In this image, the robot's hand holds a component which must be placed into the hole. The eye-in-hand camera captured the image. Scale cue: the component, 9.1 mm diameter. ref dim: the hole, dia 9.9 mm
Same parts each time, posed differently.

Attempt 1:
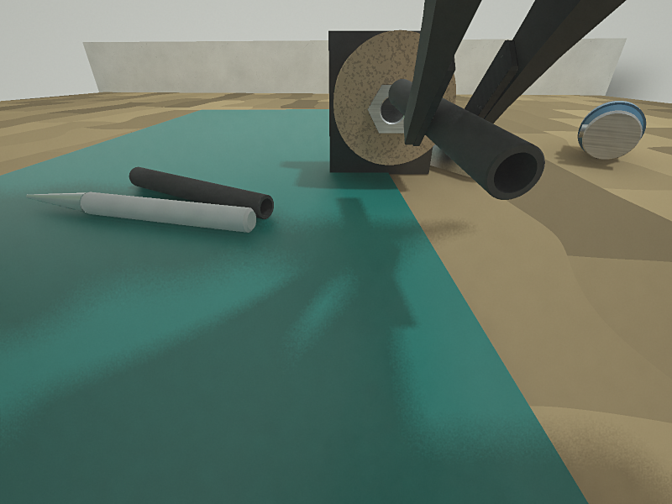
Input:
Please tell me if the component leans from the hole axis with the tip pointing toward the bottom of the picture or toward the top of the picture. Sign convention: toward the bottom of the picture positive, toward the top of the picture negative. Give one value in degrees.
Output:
-5
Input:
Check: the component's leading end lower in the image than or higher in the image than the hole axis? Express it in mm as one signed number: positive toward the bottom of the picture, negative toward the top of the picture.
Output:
-7
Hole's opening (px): (393, 109)

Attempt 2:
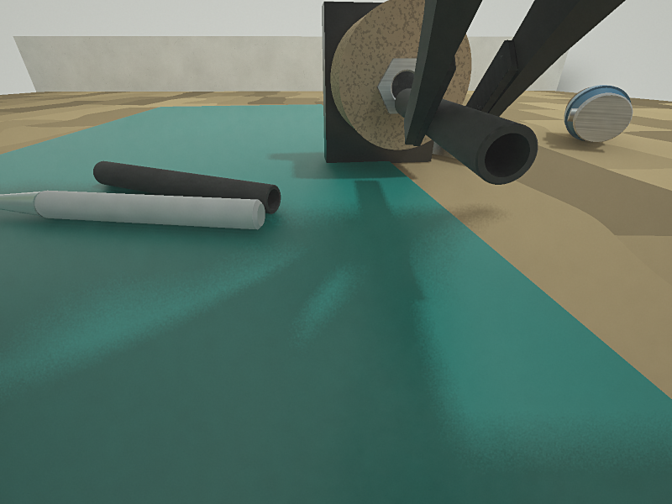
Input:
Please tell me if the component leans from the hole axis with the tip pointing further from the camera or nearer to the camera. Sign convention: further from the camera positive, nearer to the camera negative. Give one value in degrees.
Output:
7
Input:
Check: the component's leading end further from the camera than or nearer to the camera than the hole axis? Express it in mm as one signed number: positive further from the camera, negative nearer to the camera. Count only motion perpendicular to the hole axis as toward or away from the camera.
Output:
1
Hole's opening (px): (405, 86)

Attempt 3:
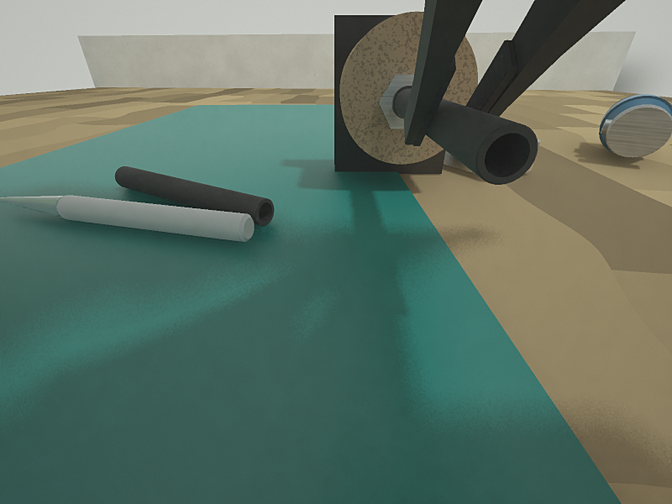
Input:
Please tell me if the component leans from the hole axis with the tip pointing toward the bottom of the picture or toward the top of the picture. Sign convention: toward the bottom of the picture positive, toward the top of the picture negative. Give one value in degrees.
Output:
0
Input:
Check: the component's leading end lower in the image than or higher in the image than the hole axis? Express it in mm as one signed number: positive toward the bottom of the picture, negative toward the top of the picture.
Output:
0
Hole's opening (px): (407, 102)

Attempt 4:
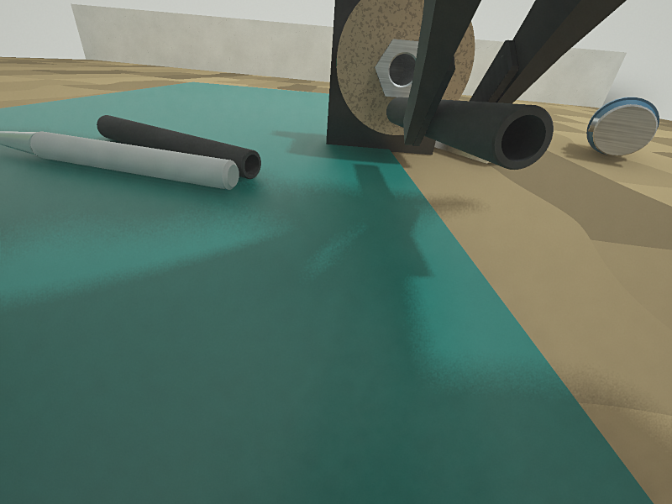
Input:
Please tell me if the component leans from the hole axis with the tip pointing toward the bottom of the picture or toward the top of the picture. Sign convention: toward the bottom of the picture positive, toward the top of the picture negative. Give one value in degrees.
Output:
4
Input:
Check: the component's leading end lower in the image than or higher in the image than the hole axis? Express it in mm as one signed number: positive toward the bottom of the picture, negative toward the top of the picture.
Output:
13
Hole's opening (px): (403, 70)

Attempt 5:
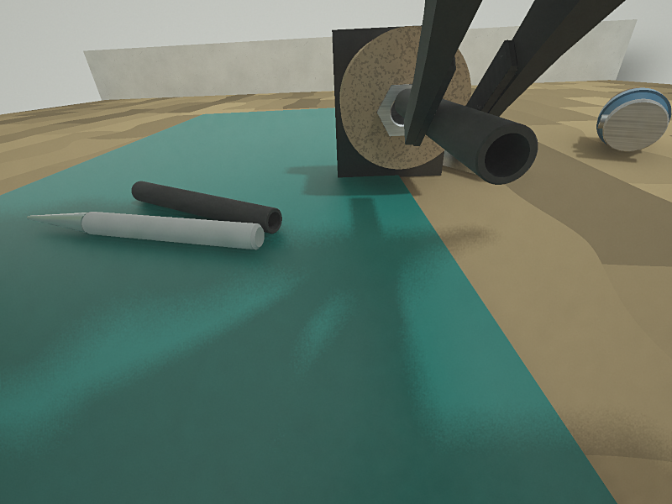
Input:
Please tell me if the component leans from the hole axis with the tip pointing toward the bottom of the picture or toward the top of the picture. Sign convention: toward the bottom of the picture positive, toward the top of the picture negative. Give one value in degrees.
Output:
0
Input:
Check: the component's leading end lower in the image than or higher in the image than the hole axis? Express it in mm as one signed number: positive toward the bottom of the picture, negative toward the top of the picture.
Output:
-3
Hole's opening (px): (404, 111)

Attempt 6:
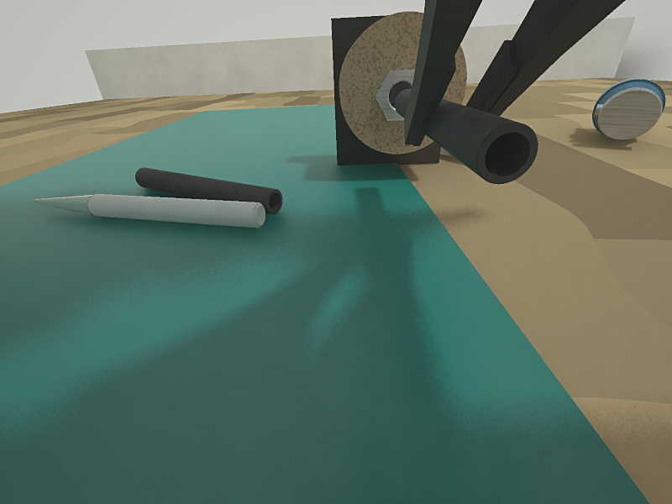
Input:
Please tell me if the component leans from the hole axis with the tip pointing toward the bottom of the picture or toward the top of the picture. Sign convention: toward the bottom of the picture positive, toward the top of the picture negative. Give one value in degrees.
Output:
0
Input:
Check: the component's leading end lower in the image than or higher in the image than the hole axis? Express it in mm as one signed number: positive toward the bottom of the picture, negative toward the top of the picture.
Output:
1
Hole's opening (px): (401, 95)

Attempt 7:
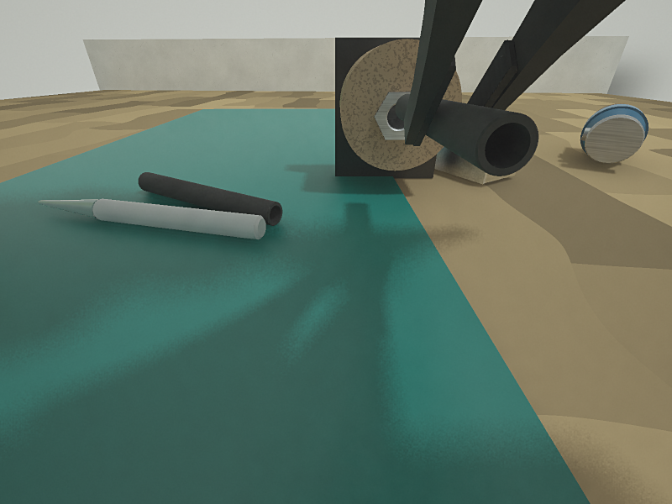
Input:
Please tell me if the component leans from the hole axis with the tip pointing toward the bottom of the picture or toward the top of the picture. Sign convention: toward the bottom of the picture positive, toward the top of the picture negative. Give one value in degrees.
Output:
2
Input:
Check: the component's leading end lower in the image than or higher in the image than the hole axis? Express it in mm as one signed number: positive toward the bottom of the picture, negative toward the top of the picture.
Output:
-5
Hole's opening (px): (399, 116)

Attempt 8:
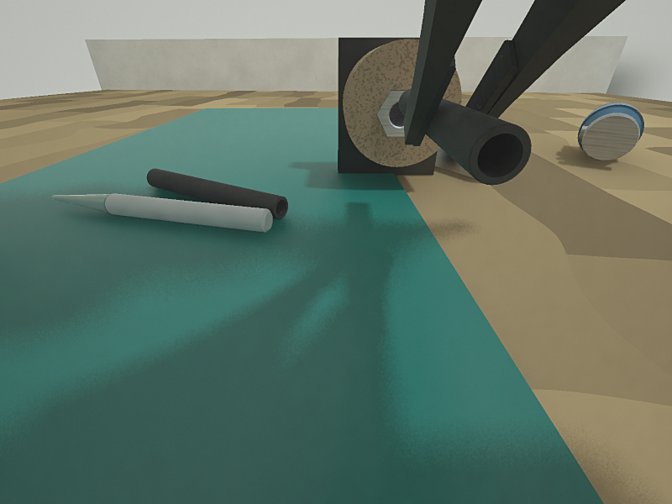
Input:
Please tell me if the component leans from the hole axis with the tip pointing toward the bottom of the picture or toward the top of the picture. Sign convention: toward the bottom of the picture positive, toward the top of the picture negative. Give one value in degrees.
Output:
0
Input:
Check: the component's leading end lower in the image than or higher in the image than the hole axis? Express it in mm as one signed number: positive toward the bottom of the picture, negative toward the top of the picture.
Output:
-6
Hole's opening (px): (401, 114)
